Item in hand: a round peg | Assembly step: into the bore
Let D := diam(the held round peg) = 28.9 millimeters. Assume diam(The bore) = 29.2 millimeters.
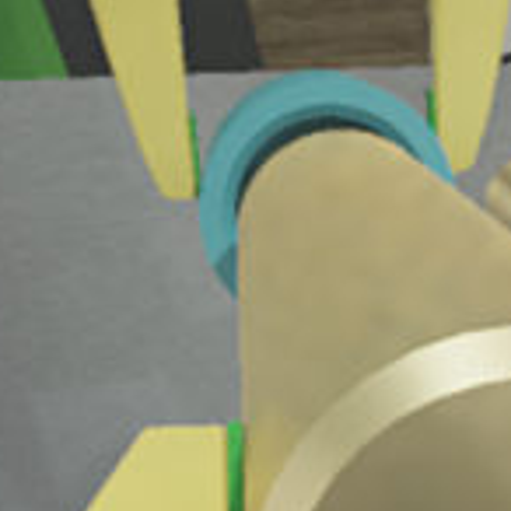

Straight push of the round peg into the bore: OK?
Yes. It's lined up and straight, so slide it straight in.
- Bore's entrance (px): [327, 211]
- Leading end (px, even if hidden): [338, 232]
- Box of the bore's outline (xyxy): [235, 117, 419, 301]
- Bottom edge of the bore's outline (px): [324, 301]
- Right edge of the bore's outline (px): [419, 211]
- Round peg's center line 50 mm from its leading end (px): [375, 306]
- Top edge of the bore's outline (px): [330, 117]
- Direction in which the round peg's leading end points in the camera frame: [0.02, -0.28, 0.96]

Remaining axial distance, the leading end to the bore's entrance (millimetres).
Hard to tell from nearly end-on: about 2 to 24 mm. A look from the side would help.
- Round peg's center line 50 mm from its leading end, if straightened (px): [377, 306]
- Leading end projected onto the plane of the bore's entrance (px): [327, 211]
